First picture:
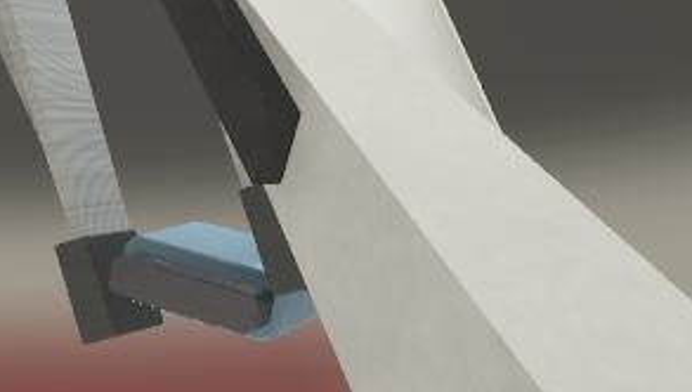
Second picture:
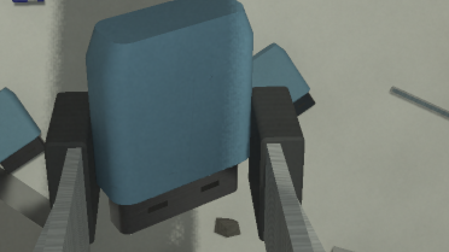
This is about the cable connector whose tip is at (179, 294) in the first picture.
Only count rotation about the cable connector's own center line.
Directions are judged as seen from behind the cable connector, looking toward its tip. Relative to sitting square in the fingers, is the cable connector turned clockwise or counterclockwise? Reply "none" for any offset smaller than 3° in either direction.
counterclockwise
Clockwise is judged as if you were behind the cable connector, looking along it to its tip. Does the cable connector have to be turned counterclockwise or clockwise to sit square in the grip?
clockwise
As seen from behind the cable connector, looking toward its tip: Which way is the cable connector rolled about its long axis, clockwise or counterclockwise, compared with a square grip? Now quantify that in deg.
counterclockwise, 30°
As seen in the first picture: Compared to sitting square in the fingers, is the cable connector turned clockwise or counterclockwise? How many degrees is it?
clockwise, 30°
